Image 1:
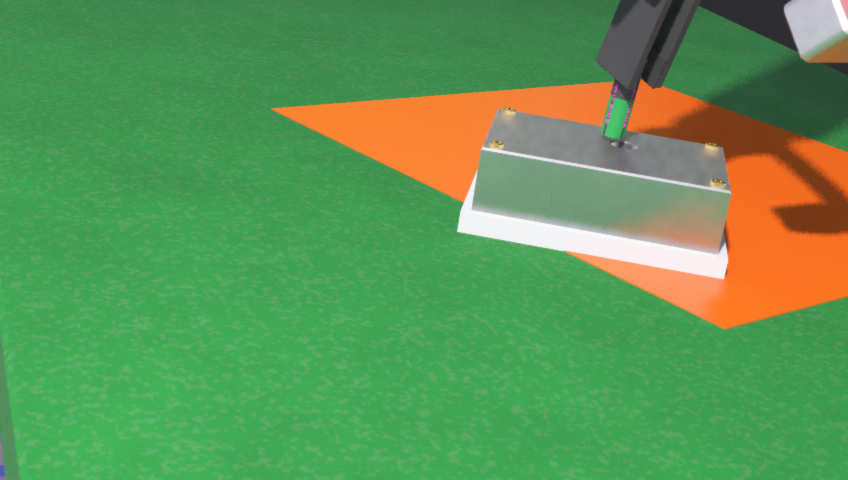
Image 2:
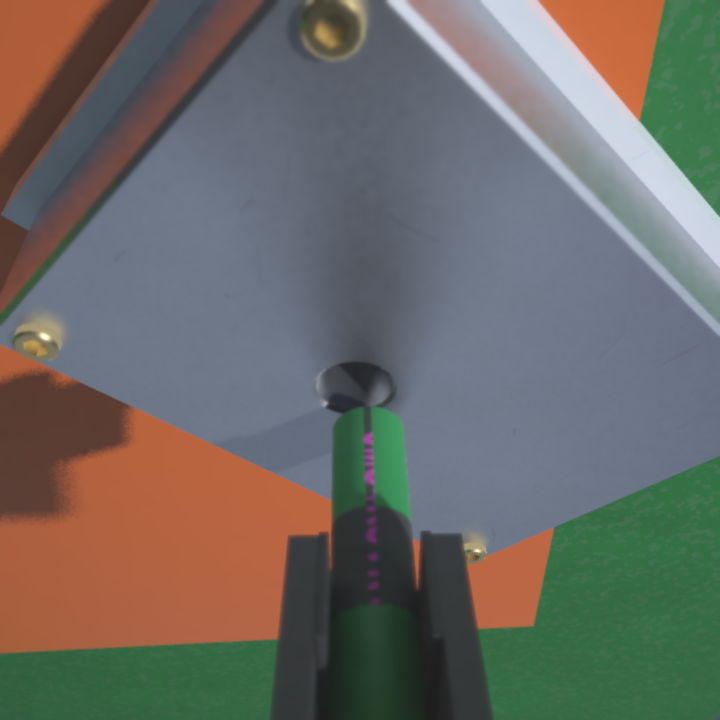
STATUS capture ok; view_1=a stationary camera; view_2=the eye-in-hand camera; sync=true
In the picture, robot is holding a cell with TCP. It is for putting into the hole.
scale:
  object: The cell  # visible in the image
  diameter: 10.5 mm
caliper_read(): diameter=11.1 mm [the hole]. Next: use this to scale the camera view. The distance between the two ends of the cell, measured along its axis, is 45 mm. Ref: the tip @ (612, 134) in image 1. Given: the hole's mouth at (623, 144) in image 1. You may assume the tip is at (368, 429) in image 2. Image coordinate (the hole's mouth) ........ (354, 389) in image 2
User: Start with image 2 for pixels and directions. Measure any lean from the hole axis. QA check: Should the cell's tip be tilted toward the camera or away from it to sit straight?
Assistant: The tip should be tilted 7° toward the camera.
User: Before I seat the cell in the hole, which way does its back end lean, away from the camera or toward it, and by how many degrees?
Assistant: Toward the camera, by 7 degrees.
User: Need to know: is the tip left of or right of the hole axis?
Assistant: right
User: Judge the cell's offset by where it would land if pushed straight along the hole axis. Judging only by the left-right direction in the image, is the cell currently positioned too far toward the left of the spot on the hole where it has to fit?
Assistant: No
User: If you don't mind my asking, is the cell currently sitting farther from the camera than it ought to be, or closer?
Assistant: farther
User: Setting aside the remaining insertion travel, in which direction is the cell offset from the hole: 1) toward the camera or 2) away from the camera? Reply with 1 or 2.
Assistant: 2
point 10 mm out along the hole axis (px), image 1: (628, 122)
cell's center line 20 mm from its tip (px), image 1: (624, 90)
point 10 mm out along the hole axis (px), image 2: (355, 447)
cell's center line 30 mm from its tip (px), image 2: (374, 619)
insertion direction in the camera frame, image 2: [-0.01, -0.75, 0.66]
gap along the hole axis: 2.8 mm
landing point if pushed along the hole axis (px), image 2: (367, 414)
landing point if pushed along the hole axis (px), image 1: (610, 140)
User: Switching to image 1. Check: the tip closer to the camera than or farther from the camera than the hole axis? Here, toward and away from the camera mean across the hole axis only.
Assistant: farther
